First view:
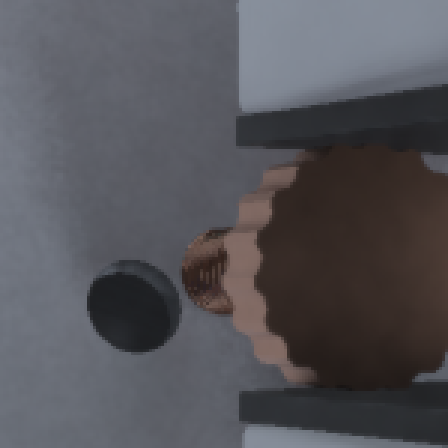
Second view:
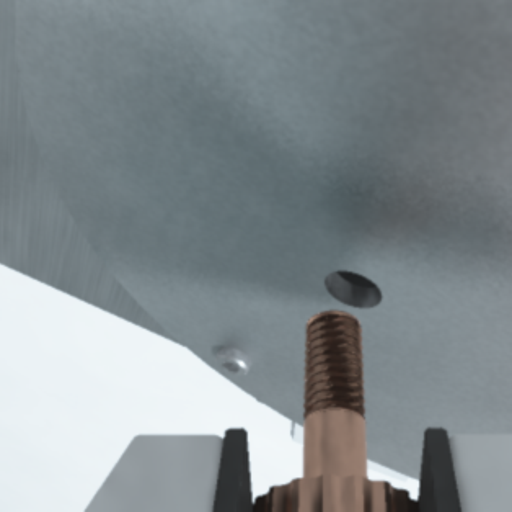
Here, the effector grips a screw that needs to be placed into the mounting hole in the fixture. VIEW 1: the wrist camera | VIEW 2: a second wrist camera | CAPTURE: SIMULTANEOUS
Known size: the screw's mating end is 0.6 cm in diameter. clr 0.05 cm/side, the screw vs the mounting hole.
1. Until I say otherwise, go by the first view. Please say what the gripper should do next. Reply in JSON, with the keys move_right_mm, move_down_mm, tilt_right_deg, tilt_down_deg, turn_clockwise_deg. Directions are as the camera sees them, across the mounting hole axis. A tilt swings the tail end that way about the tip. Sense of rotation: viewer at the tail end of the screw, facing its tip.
{"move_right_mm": -4.1, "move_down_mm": 0.6, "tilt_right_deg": -5, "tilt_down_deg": -17, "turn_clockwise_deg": 0}
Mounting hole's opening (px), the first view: (134, 306)
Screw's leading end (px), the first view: (219, 271)
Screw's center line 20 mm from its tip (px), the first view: (350, 268)
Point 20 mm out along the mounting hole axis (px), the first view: (219, 211)
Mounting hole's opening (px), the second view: (352, 290)
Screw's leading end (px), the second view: (333, 325)
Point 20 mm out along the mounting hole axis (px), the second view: (296, 460)
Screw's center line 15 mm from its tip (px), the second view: (334, 473)
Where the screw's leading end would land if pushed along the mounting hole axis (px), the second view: (352, 269)
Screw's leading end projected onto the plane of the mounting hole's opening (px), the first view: (188, 303)
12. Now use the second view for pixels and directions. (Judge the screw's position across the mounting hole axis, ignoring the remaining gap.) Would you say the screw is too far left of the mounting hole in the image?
Yes
